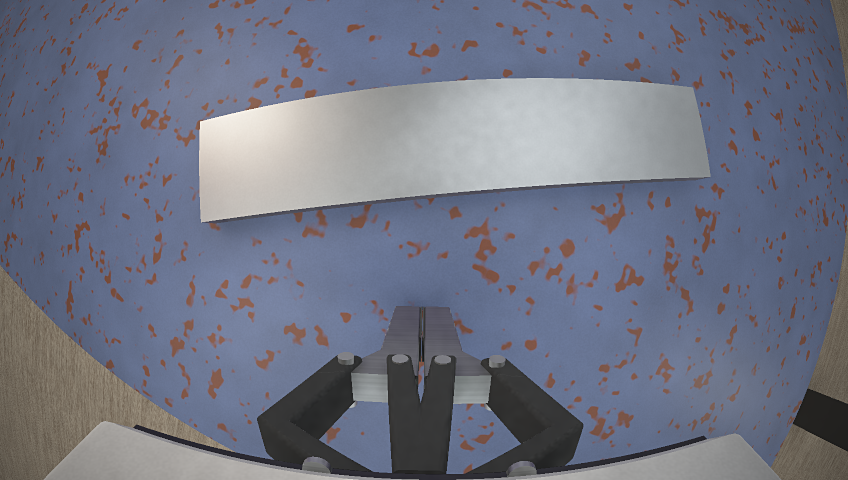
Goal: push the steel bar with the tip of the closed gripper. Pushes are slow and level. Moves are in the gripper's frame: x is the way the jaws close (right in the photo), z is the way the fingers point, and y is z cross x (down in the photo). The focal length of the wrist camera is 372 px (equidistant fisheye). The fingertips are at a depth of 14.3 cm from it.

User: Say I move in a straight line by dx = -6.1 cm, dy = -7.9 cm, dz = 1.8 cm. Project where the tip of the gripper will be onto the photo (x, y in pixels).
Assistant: [280, 116]

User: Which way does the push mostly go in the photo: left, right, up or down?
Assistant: up

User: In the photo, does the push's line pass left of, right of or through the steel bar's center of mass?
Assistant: Left of it

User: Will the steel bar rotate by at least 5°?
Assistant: Yes.

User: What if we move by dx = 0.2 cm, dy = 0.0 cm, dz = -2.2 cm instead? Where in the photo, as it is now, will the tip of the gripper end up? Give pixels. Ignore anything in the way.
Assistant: [426, 345]

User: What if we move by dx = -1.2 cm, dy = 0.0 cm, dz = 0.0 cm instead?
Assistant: [390, 316]
